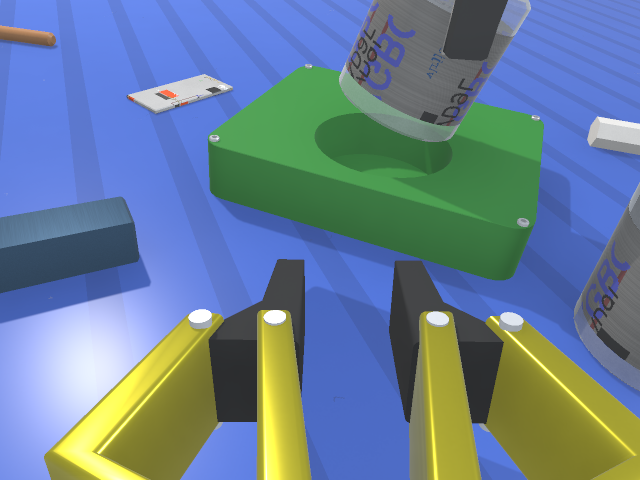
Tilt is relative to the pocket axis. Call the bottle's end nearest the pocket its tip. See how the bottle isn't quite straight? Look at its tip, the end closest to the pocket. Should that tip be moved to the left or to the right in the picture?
Right
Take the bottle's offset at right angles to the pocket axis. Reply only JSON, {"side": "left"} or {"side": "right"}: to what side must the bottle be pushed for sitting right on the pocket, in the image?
{"side": "left"}
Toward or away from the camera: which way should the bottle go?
Toward the camera
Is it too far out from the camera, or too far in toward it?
Too far out from the camera, 6 mm.
